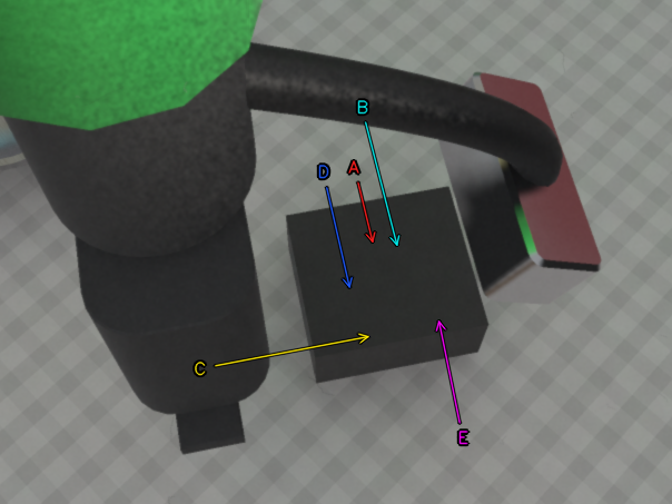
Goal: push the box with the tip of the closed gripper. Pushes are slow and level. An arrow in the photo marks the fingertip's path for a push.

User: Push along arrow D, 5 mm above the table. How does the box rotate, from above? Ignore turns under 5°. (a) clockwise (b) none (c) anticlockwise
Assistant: c
